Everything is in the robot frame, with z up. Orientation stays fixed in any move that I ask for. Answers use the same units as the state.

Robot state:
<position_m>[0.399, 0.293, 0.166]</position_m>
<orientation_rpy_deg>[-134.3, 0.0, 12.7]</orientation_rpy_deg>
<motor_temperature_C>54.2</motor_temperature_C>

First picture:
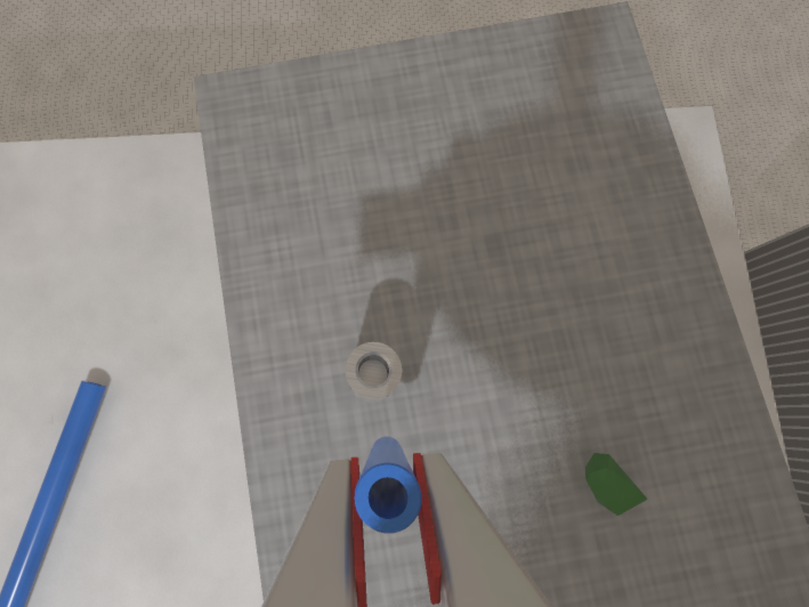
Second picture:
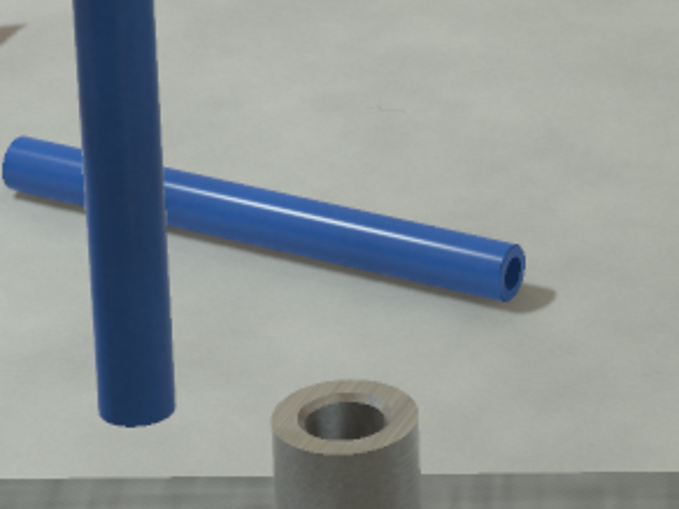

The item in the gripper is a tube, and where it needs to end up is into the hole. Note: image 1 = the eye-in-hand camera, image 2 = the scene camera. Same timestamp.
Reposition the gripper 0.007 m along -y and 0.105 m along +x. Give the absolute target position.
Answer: [0.504, 0.286, 0.166]
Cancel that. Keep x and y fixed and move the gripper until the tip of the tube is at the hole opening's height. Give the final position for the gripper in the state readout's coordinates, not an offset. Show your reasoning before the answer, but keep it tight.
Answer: Now at [0.399, 0.293, 0.166]
Move by [0.000, 0.000, -0.001]
x: 0.399 + 0.000 = 0.399
y: 0.293 + 0.000 = 0.293
z: 0.166 - 0.001 = 0.165
So: [0.399, 0.293, 0.165]
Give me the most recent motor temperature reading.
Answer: 54.2 C
